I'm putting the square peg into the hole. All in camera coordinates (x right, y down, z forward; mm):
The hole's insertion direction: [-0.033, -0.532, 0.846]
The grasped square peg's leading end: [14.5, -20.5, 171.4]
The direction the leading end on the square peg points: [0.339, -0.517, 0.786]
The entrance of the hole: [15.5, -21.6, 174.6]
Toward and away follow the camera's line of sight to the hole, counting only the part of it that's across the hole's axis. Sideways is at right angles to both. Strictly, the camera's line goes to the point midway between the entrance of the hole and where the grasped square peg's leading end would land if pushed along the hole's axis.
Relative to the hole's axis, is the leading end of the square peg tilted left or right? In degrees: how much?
right, 21°
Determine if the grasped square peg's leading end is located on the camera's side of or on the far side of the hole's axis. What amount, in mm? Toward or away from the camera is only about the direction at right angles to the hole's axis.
camera's side, 1 mm
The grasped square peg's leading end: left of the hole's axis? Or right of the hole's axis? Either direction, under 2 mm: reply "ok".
ok
